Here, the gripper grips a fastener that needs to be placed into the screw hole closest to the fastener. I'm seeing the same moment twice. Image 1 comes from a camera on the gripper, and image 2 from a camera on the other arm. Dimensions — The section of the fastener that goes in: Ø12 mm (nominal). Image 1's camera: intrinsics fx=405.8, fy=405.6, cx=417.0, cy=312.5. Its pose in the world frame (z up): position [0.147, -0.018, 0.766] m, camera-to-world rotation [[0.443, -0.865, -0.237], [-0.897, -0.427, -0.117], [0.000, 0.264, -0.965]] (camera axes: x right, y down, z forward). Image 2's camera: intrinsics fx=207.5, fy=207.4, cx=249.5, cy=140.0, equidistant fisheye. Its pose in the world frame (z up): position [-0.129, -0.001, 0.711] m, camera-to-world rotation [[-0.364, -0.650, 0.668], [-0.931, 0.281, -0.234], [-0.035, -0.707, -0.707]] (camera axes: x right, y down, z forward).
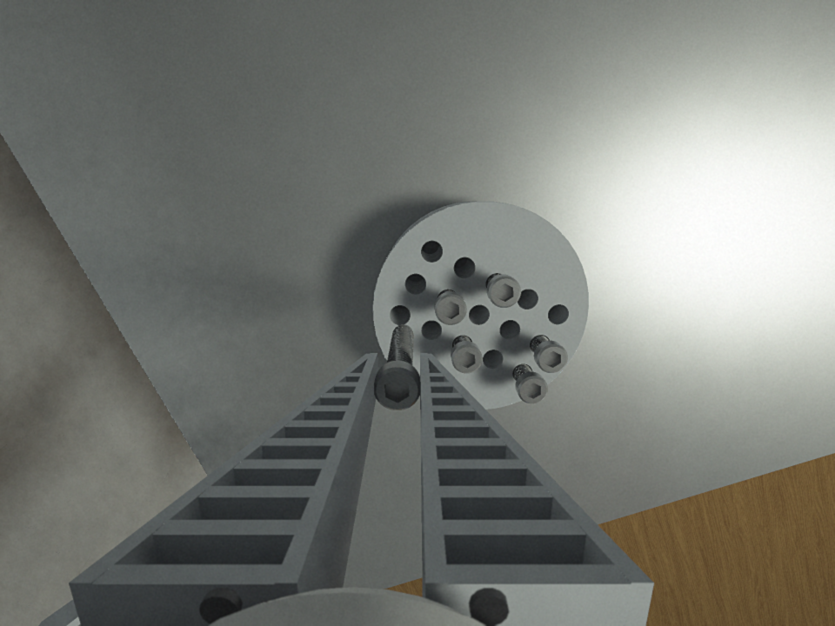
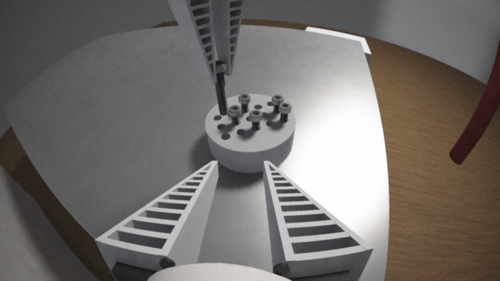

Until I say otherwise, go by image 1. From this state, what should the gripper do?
Shift the fastener 3.3 mm to the left. Then push it straight in.
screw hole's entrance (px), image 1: (400, 315)
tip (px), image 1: (403, 334)
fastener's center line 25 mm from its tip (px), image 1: (401, 350)
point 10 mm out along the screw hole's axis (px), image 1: (399, 319)
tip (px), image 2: (224, 113)
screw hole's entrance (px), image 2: (225, 136)
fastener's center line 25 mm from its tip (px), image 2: (221, 96)
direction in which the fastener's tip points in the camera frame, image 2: [0.04, 0.71, 0.71]
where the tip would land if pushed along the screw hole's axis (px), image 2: (227, 135)
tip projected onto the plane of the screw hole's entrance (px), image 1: (405, 315)
